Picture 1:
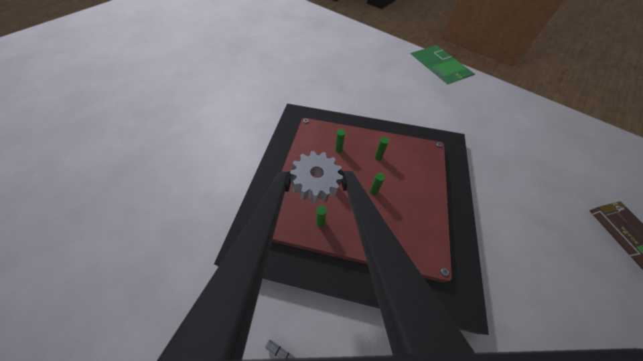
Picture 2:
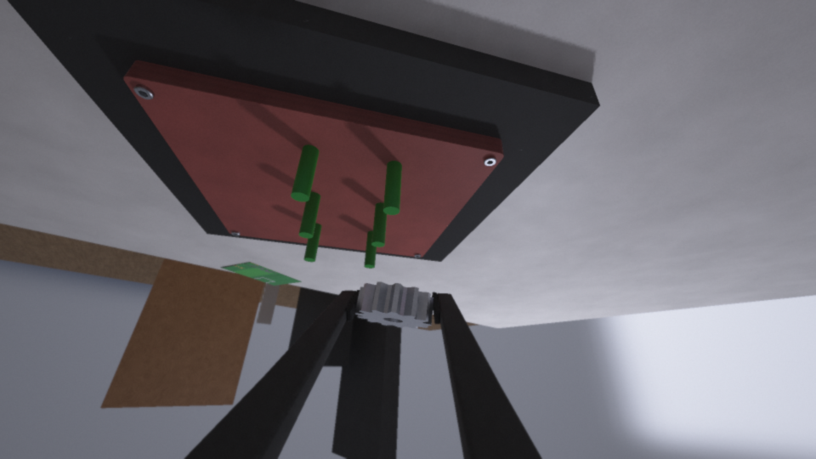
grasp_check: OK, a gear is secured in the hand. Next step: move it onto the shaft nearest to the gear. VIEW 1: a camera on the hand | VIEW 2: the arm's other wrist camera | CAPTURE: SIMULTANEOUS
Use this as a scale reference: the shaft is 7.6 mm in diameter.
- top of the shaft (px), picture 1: (321, 210)
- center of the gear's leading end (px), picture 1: (315, 181)
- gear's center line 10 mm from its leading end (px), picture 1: (316, 172)
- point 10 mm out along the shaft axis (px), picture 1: (321, 204)
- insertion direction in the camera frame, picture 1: [-0.01, 0.52, 0.85]
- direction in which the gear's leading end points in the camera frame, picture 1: [-0.12, 0.50, 0.86]
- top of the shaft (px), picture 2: (391, 211)
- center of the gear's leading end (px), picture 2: (397, 294)
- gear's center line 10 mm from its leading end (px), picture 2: (393, 318)
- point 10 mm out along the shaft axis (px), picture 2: (390, 230)
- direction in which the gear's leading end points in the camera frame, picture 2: [0.13, -0.88, 0.46]
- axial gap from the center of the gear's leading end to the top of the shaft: 37.6 mm
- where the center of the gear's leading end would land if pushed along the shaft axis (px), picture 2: (400, 214)
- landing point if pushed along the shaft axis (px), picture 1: (315, 206)
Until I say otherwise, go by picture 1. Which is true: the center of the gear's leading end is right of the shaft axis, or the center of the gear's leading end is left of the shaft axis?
left
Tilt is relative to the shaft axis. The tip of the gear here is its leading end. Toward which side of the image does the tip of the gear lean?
Left
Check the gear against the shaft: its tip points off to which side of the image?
Left
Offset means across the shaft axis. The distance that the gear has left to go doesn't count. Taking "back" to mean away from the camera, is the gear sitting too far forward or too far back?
too far back
